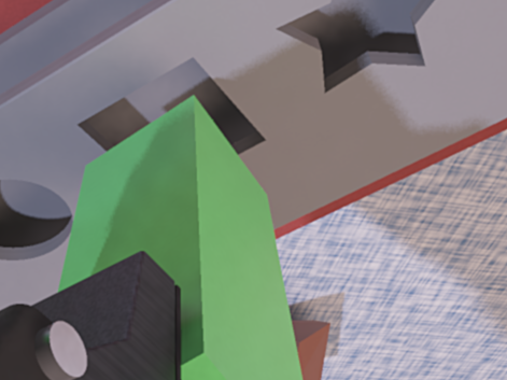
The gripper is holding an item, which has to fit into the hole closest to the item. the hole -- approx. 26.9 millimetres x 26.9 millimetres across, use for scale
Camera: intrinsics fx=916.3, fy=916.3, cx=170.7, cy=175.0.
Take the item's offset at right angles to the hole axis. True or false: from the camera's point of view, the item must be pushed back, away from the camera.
True
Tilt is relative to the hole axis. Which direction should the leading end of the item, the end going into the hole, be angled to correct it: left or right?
left
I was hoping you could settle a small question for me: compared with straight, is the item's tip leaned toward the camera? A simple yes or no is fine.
No
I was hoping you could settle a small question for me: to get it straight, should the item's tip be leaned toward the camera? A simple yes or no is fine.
Yes
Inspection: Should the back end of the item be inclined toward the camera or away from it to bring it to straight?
The back end should be inclined 21° away from the camera.
